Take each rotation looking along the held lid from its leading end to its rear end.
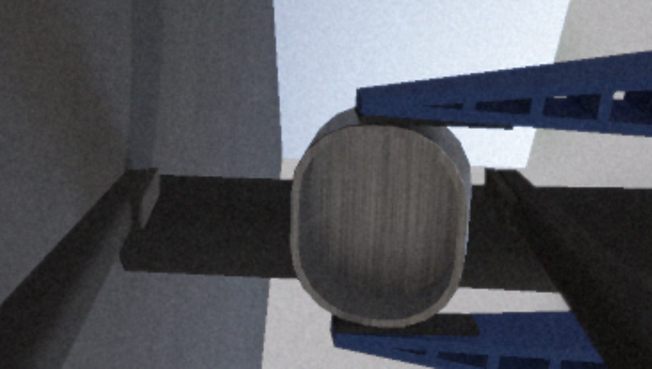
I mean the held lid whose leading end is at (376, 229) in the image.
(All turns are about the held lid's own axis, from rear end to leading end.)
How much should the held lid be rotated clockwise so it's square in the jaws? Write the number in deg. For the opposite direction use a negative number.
4
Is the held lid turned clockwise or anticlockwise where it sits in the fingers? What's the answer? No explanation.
Anticlockwise
